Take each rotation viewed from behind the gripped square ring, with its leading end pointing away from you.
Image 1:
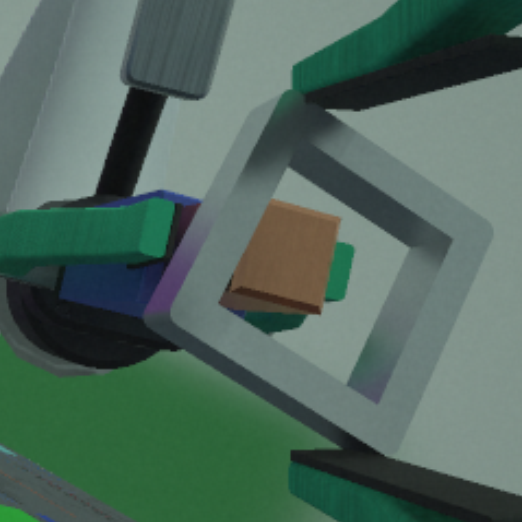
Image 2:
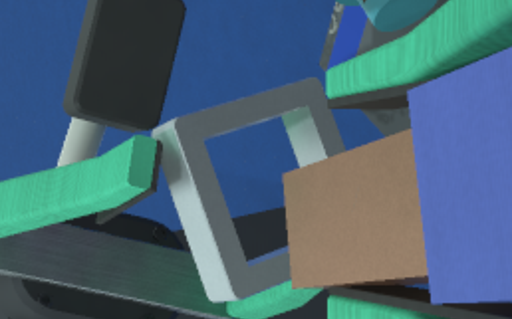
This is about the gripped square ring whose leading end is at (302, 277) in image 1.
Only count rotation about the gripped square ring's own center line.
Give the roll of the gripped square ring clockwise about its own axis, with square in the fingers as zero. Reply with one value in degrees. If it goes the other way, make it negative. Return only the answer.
+31
